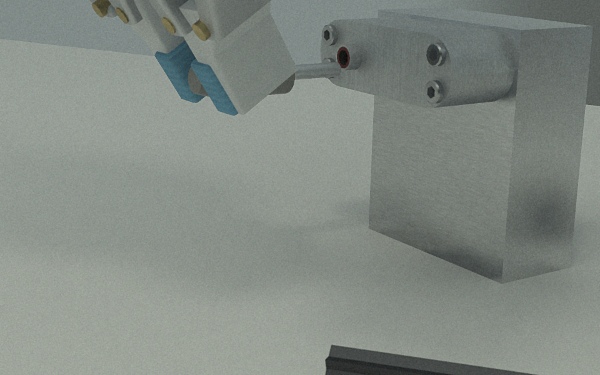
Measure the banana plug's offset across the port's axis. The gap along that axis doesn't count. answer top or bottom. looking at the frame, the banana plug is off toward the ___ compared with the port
bottom
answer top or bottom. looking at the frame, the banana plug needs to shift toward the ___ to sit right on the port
top
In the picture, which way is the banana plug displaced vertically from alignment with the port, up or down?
Down
